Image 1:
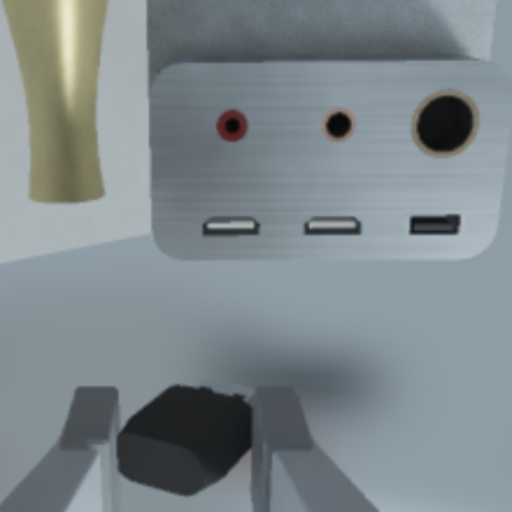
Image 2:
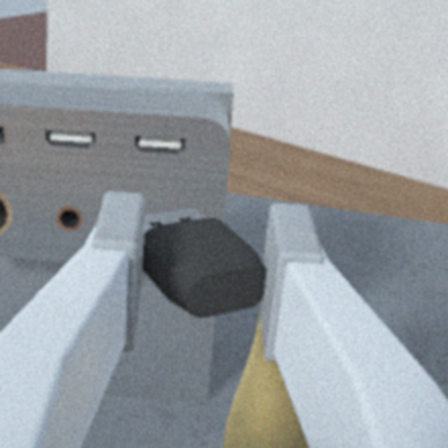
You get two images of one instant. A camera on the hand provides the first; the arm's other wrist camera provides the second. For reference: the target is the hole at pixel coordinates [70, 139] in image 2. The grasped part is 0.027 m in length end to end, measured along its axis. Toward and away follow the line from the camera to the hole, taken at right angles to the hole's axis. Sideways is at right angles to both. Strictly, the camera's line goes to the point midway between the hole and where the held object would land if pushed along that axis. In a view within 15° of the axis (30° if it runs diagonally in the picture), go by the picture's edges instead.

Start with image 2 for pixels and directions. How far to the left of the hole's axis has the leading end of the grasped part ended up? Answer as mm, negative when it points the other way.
-24.9

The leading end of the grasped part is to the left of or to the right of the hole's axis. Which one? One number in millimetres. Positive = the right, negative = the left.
24.9

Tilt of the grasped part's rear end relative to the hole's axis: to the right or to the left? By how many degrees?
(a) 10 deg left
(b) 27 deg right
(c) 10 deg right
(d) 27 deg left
b

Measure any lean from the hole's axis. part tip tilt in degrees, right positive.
-27
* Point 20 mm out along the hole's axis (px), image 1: (347, 248)
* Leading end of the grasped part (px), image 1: (232, 394)
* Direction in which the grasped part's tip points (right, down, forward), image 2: [-0.46, -0.33, 0.82]
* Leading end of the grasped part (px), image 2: (160, 222)
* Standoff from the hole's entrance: 73.1 mm
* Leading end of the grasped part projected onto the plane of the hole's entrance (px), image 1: (217, 266)

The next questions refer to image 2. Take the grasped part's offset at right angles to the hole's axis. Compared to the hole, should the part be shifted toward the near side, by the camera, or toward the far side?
Toward the far side, 17.3 mm.

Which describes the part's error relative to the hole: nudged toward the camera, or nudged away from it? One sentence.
It's nudged toward the camera.
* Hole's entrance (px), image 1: (333, 225)

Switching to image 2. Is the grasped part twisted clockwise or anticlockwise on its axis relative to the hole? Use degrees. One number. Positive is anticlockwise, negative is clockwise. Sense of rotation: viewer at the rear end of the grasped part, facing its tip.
0
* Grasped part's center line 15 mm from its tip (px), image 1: (193, 431)
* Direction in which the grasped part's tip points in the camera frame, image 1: [0.46, -0.31, 0.83]
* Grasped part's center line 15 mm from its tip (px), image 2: (196, 259)
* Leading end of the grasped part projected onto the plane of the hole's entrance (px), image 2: (173, 110)
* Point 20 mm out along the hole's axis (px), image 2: (57, 164)

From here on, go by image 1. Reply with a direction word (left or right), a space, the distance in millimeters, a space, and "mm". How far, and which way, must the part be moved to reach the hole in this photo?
right 30.3 mm

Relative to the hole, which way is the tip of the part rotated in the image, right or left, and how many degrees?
Right, 25 degrees

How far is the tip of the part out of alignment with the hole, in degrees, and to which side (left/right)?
25 degrees, right

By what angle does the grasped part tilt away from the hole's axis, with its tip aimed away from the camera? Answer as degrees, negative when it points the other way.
11

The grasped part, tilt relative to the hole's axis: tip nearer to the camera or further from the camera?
Further
